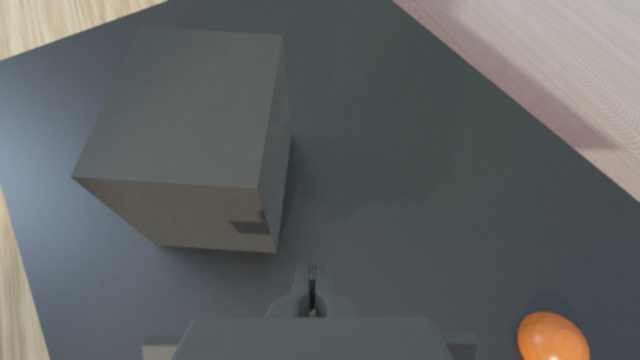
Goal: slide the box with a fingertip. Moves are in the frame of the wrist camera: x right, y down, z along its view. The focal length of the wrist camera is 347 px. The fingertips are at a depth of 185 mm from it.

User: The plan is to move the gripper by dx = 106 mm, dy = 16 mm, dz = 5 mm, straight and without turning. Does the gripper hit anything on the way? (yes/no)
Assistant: no
